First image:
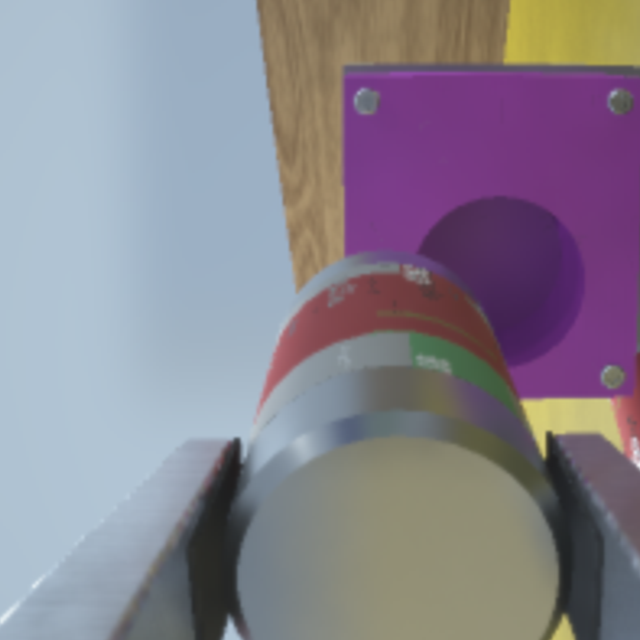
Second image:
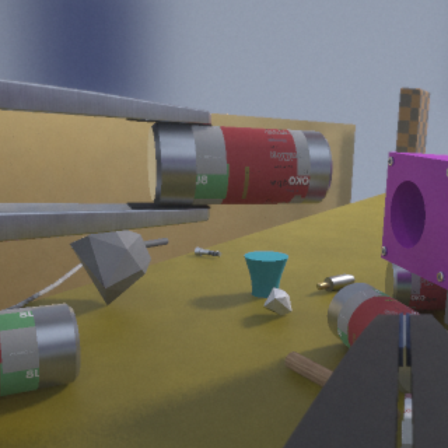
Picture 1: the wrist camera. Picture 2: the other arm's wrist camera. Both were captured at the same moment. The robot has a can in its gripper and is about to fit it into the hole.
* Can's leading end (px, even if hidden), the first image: (385, 353)
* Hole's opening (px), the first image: (498, 283)
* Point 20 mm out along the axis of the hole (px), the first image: (508, 303)
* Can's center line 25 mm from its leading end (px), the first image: (387, 401)
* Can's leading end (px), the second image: (320, 167)
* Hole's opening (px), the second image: (407, 214)
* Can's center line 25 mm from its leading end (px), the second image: (274, 166)
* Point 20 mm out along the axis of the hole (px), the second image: (377, 214)
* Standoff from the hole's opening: 56 mm
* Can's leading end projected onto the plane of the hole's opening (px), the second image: (410, 171)
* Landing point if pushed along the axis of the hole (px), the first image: (385, 287)
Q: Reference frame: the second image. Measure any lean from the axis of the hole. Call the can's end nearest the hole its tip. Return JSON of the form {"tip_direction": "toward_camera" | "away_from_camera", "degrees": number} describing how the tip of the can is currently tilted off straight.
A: {"tip_direction": "toward_camera", "degrees": 2}
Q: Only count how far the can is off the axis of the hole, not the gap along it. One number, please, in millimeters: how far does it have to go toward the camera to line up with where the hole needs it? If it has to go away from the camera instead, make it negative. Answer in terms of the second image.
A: -3 mm
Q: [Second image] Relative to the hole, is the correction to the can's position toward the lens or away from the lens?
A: Away from the lens
